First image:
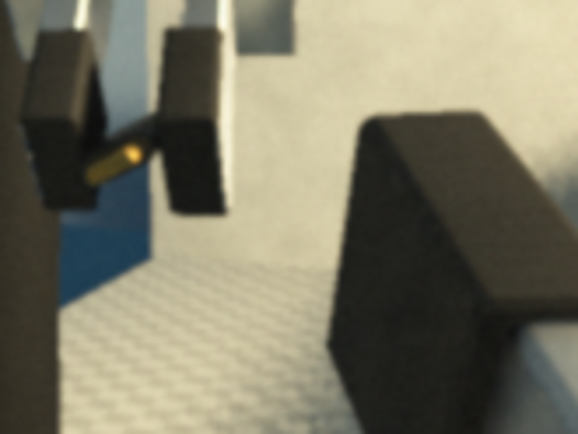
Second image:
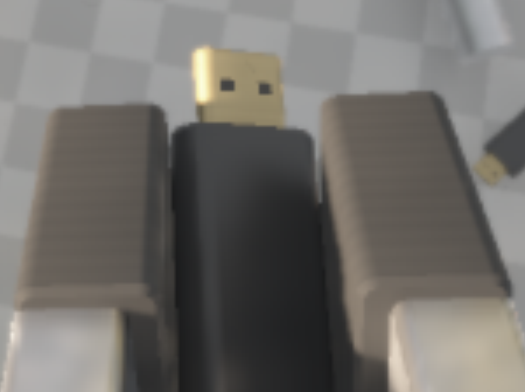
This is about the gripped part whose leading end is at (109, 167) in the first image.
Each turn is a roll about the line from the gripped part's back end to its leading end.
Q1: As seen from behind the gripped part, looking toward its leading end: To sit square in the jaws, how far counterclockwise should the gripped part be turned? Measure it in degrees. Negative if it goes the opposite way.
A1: 27

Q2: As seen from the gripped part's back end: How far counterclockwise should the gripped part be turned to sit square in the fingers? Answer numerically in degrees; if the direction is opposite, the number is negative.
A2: 27

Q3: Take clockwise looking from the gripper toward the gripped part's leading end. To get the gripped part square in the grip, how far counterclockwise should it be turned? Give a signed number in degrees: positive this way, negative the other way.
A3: 27
